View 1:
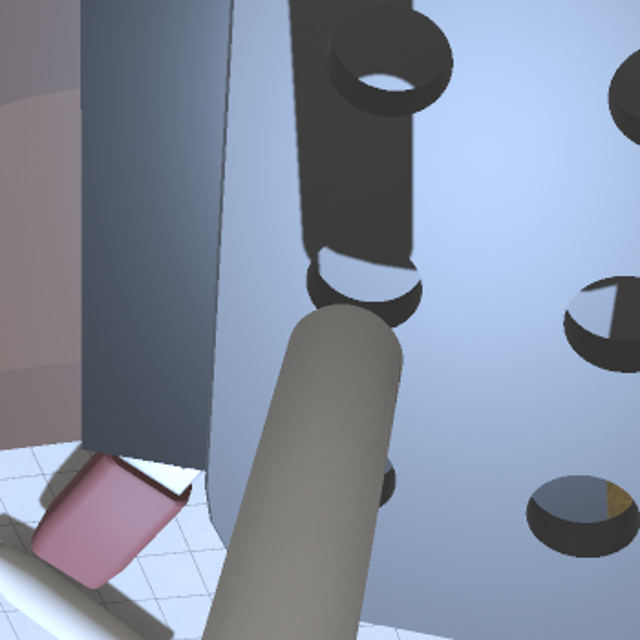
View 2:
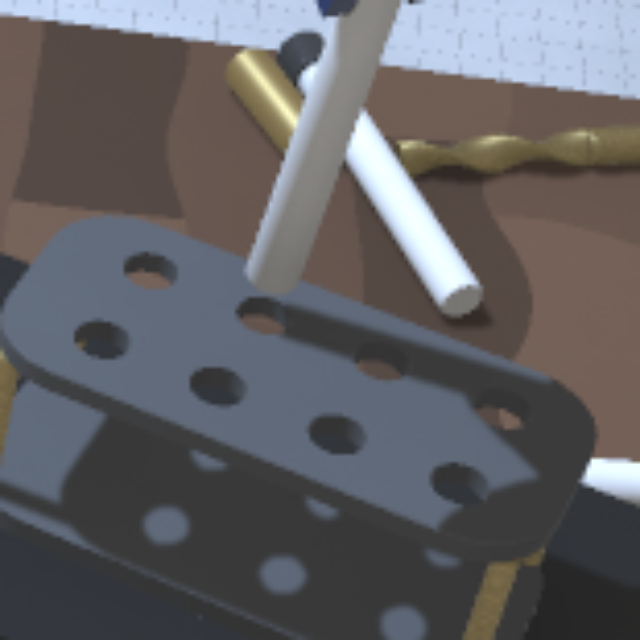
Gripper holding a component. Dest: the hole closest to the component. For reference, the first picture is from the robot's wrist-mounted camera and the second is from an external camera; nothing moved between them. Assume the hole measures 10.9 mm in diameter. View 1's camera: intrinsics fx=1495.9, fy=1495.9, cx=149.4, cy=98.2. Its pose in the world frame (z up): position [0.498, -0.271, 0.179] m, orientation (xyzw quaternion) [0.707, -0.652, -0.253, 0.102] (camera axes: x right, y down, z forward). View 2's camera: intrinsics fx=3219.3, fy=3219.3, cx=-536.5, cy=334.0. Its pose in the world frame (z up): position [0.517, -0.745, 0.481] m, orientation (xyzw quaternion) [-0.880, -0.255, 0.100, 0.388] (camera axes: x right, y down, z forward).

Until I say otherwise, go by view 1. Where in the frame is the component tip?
(346,348)
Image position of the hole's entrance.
(363,285)
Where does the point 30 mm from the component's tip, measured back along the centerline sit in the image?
(292,582)
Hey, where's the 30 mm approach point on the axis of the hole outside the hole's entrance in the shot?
(323,513)
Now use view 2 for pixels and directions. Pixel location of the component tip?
(271,278)
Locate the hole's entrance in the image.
(264,315)
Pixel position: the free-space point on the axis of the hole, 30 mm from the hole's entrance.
(295,197)
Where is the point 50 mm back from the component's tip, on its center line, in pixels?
(343,77)
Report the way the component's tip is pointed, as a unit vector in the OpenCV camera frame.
[-0.09, 0.72, 0.69]
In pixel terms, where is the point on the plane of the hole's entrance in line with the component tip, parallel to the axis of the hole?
(262,312)
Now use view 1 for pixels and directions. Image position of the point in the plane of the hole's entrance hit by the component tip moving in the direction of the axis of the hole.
(357,290)
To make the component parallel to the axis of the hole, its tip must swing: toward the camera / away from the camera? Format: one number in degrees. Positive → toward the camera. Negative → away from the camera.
4
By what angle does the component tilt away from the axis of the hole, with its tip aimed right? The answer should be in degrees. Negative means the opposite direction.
1
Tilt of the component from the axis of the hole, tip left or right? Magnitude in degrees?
right, 1 deg
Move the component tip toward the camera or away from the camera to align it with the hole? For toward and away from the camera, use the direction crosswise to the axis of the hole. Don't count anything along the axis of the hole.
toward
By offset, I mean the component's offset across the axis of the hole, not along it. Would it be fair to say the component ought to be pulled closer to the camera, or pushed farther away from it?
pulled
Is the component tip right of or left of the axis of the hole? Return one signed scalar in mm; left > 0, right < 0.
0.5
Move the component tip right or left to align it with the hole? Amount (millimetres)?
right, 0.5 mm
